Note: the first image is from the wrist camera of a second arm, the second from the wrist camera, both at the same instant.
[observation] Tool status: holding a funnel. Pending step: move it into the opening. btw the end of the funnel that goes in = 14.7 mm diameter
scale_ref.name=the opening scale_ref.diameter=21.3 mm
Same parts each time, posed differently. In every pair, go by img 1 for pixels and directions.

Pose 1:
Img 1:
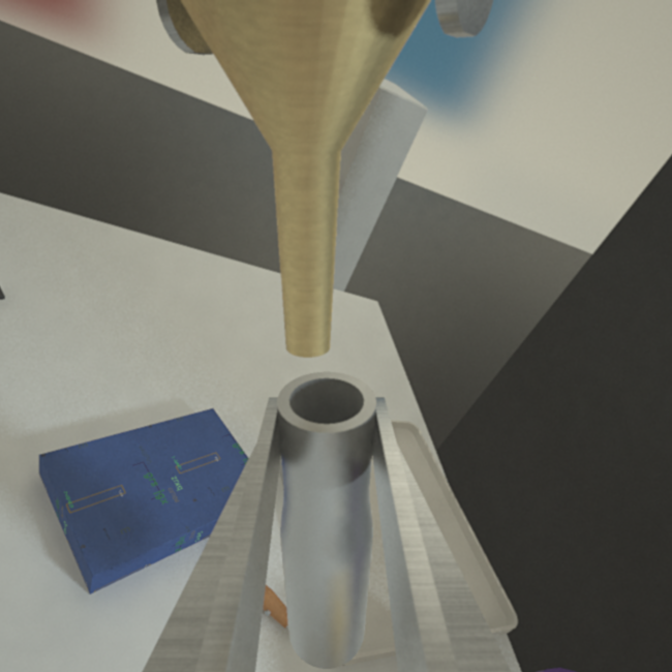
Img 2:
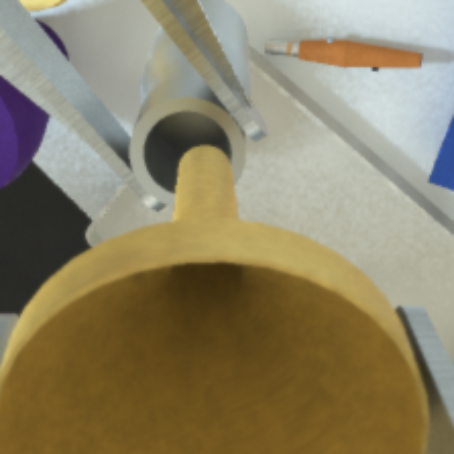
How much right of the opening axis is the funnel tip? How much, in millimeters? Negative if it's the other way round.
-5

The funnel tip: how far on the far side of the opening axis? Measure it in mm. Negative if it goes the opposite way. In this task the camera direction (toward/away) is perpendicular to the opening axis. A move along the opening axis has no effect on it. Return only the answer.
1

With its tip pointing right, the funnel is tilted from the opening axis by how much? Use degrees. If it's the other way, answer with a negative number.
-1

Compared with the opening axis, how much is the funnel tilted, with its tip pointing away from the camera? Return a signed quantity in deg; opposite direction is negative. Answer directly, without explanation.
-4

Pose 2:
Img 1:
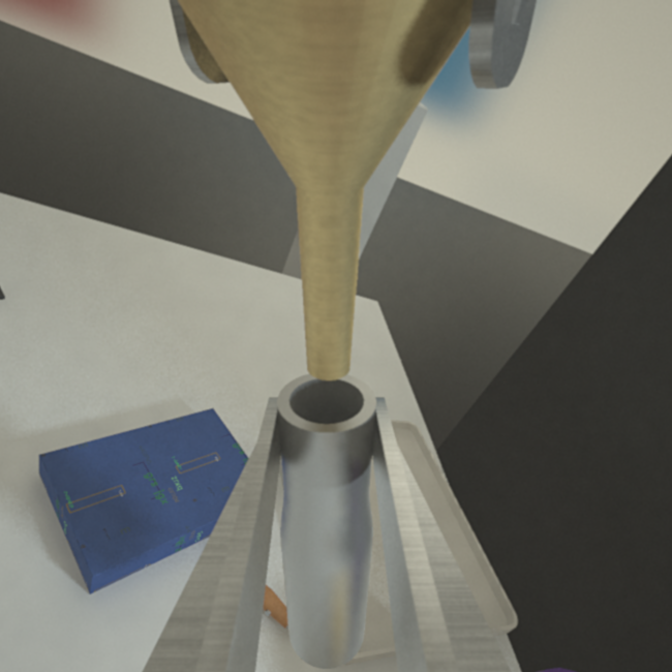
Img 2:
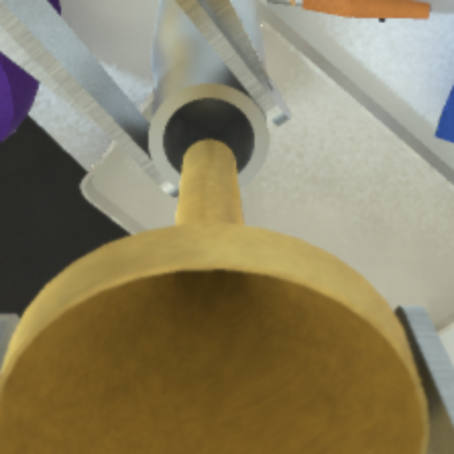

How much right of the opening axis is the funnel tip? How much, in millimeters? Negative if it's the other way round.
1

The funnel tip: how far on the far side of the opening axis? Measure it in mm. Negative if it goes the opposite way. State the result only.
1

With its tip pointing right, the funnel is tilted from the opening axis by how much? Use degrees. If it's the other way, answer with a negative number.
0

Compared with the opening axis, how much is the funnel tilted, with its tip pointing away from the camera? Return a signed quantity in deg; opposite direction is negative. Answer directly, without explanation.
0

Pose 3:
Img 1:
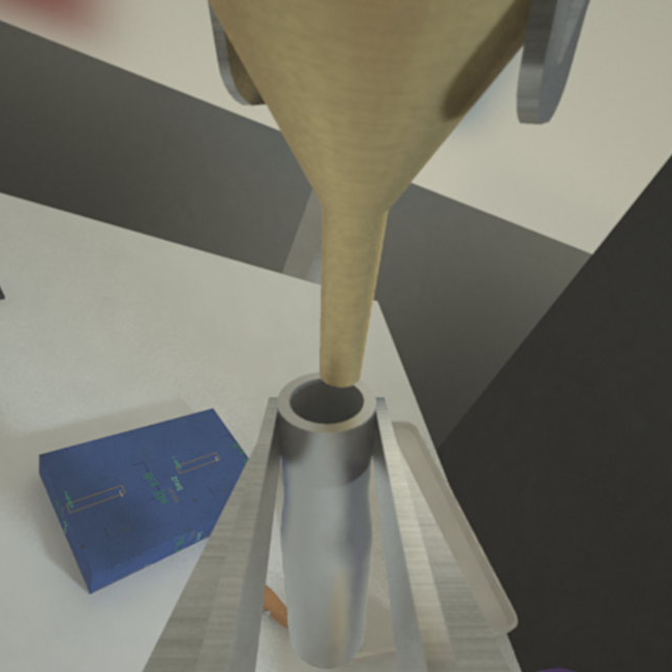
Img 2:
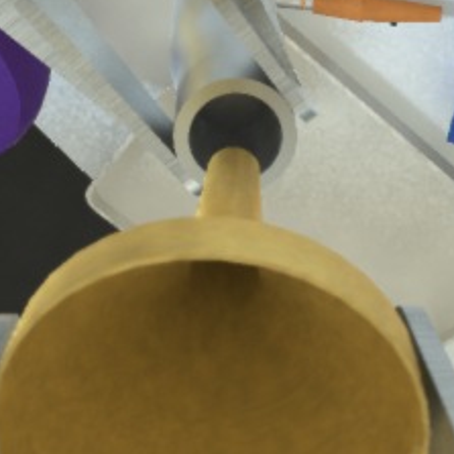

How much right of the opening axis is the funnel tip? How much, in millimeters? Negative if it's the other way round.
4

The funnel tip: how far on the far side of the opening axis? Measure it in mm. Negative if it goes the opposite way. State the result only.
4

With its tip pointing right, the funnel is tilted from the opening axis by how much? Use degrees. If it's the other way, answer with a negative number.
-3

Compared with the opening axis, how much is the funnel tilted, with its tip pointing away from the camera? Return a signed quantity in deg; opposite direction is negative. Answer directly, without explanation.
3

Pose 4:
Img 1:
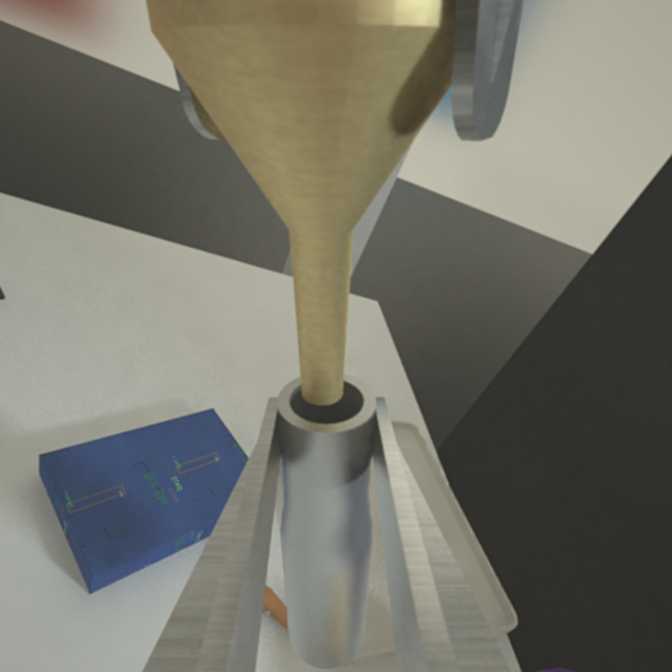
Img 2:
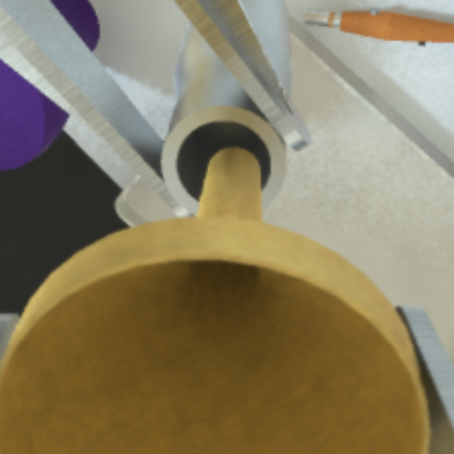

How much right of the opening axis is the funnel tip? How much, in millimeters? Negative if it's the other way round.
-1

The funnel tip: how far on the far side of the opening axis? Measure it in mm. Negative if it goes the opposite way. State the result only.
2

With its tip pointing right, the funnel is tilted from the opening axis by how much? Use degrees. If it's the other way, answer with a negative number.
0

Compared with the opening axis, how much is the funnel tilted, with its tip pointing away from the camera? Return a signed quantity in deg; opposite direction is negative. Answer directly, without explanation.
0

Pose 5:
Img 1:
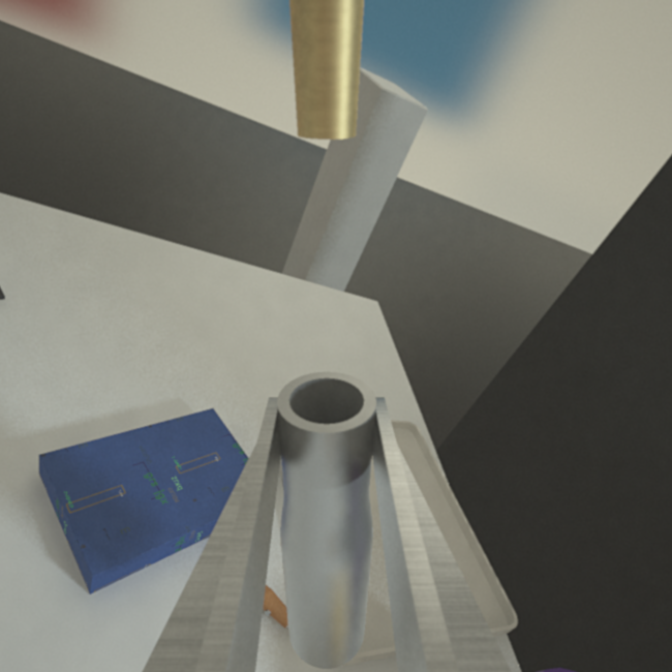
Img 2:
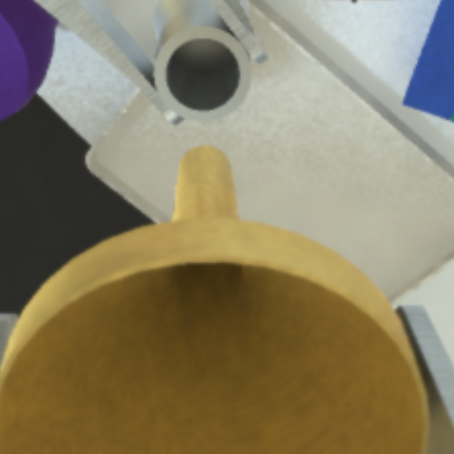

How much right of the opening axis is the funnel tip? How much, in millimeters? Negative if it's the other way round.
0

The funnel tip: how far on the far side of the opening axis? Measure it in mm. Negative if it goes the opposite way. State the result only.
0

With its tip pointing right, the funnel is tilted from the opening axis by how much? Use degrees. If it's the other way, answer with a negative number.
0

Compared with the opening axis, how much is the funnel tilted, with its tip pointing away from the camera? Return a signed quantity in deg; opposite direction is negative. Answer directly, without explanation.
0
